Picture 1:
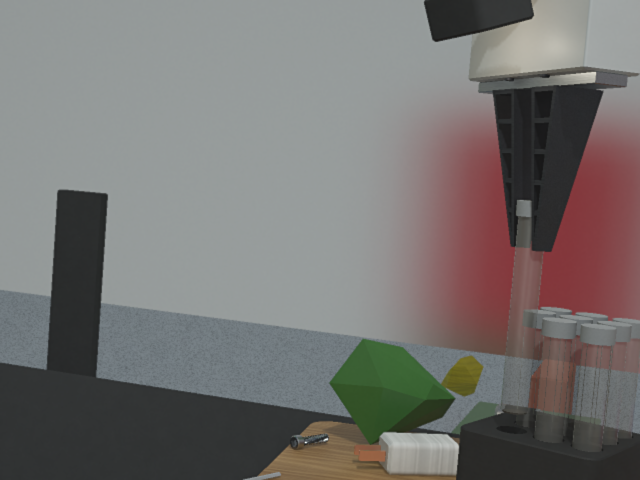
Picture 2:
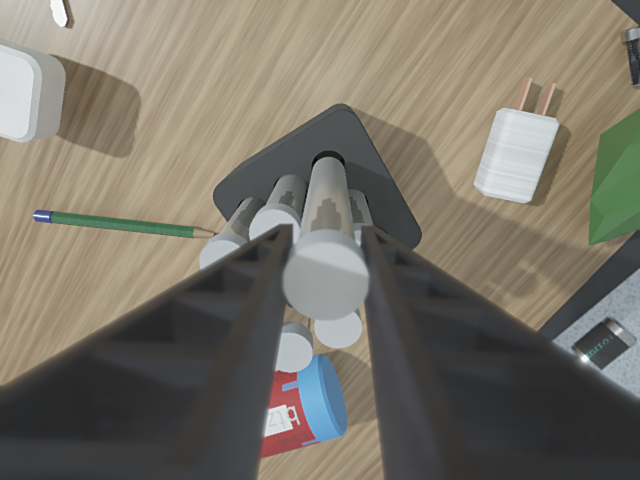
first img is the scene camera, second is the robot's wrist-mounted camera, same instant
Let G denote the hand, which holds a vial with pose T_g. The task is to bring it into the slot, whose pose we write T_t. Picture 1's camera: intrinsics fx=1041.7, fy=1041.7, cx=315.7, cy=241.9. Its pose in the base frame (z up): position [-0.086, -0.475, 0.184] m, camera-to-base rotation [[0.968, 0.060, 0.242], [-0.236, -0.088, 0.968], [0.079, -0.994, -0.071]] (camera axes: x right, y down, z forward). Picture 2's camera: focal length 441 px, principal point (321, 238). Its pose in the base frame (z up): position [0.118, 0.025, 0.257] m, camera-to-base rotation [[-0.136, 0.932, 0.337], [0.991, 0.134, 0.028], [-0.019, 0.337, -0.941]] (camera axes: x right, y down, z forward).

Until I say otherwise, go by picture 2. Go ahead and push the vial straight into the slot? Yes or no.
Yes. It's lined up and straight, so push it straight in.
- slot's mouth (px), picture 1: (511, 429)
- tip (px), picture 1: (514, 411)
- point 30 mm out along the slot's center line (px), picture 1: (516, 374)
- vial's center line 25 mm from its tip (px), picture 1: (518, 365)
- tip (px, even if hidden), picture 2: (328, 173)
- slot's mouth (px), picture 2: (328, 168)
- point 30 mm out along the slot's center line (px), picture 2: (328, 182)
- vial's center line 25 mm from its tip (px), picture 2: (328, 185)
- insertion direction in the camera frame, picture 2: [0.02, -0.34, 0.94]
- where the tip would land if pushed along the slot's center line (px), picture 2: (328, 168)
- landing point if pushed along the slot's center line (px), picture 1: (512, 429)
